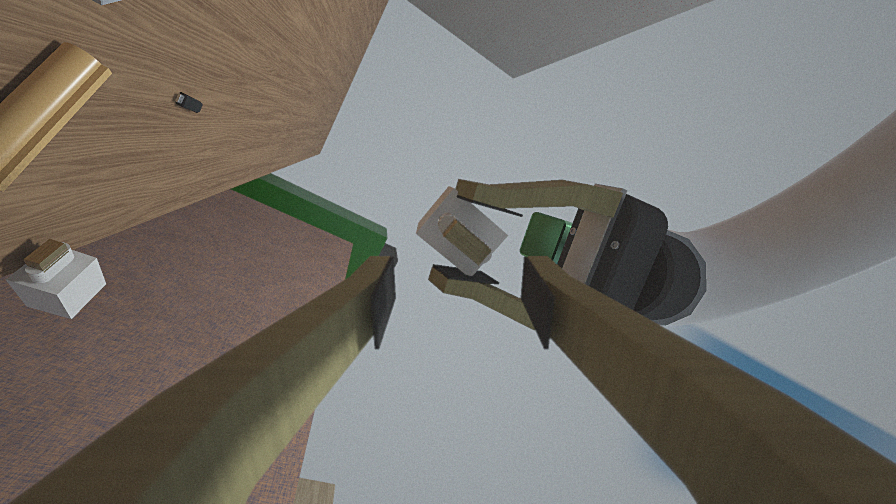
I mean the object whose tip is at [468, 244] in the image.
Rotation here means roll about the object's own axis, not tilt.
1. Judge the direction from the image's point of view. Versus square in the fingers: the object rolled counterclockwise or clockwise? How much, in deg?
clockwise, 24°
